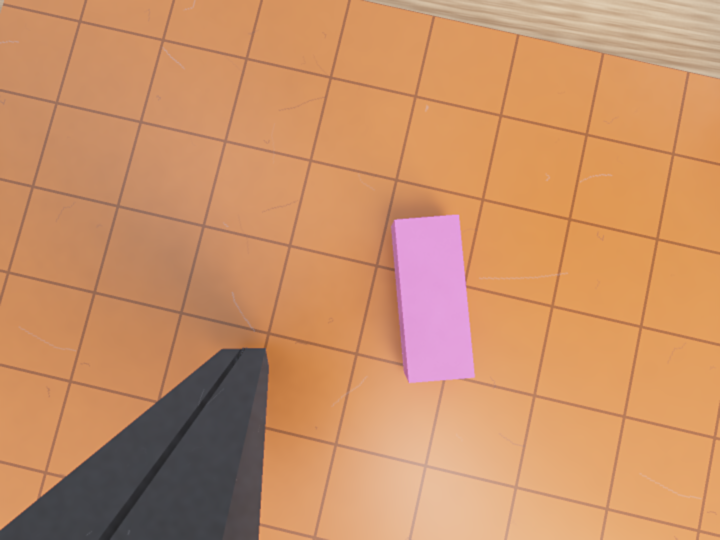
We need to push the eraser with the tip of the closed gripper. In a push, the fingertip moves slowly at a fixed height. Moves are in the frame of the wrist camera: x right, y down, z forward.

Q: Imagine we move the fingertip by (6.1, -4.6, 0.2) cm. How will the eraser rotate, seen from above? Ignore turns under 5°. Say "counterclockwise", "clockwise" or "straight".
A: clockwise
